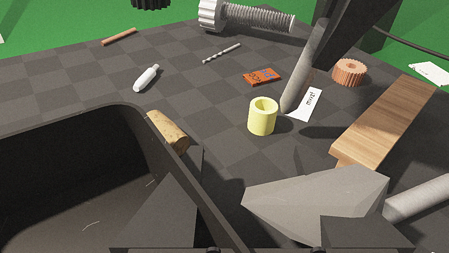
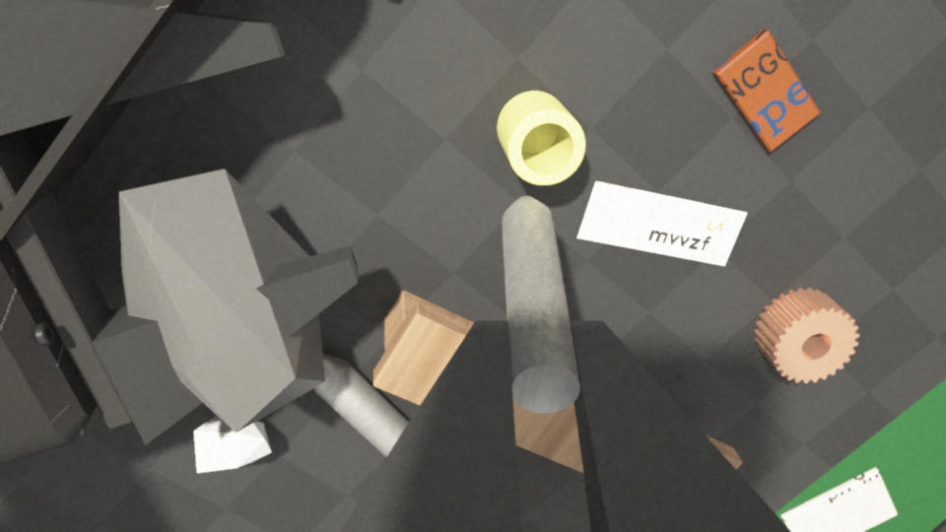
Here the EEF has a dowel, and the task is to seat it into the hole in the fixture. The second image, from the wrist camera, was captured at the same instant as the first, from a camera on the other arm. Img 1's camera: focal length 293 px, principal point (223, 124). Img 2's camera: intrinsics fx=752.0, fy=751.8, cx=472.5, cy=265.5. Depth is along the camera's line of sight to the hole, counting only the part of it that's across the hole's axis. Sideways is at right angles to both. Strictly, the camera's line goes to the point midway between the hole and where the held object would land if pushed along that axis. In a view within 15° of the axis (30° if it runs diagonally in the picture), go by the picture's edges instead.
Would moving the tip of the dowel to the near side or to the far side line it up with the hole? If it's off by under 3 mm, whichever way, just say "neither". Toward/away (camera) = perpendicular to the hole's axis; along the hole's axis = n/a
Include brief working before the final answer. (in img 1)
Img 1: leading end at (285, 111), hole at (264, 104)
Img 2: leading end at (525, 206), hole at (547, 148)
Let g be the gap along the axis, d the offset away from img 1's camera, and s the offset to the right in img 1
s ≈ 14.7 mm
In img 1 it looks -2.1 mm out along the axis: 0.8 g + 0.6 d - 0.03 s = -2.1
In img 2 it looks -12.6 mm across the axis (right is positive): 0.81 d - 0.58 s = -12.6
Solving: g = 1.7 mm, d = -5.0 mm
Final answer: Far side
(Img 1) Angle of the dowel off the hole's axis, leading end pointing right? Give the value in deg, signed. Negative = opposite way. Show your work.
Leading end at (285, 111)
30 mm back along its center line: (302, 77)
If it were straight, that would be at (294, 72)
The difference has a component of 8.8 px right
At about 1.7 px/mm, that's 8.8 / 1.7 = 5.2 mm
Its tail end leans asin(5.2 / 30) = 10° that way, so its leading end points left
Final answer: -10
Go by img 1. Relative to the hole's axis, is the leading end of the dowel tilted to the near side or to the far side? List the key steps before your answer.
Leading end at (285, 111)
30 mm back along its center line: (302, 77)
If it were straight, that would be at (294, 72)
The difference has a component of 2.7 px to the near side
At about 0.85 px/mm, that's 2.7 / 0.85 = 3.2 mm
Its tail end leans asin(3.2 / 30) = 6° that way, so its leading end points to the far side
Final answer: Far side
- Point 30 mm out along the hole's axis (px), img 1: (270, 67)
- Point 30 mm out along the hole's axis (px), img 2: (575, 190)
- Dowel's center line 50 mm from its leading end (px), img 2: (539, 334)
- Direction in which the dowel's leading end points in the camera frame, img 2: [0.00, -0.59, 0.81]
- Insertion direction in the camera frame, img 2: [-0.11, -0.44, 0.89]
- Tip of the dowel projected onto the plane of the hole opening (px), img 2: (524, 203)
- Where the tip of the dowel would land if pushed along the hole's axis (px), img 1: (284, 113)
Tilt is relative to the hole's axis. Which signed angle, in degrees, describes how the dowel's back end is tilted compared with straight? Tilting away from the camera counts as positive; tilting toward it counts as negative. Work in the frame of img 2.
+5°
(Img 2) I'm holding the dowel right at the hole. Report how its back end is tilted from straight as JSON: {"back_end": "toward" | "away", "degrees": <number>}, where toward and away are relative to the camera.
{"back_end": "away", "degrees": 5}
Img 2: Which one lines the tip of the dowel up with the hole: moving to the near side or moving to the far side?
Near side
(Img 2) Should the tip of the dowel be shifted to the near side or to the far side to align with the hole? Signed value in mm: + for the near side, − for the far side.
10.0
